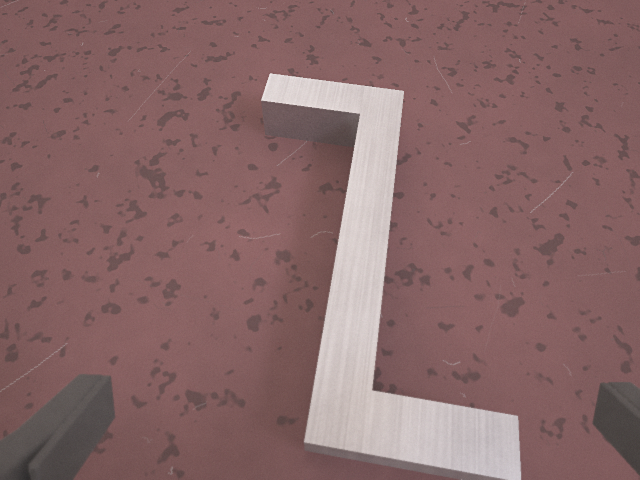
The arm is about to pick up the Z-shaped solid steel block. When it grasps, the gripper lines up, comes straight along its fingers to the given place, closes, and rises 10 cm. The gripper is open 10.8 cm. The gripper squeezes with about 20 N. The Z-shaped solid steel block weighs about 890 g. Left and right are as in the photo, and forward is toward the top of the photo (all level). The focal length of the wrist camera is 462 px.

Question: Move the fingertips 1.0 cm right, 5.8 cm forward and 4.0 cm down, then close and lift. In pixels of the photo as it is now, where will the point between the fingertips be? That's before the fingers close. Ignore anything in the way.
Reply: [368, 257]

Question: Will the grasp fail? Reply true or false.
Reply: true
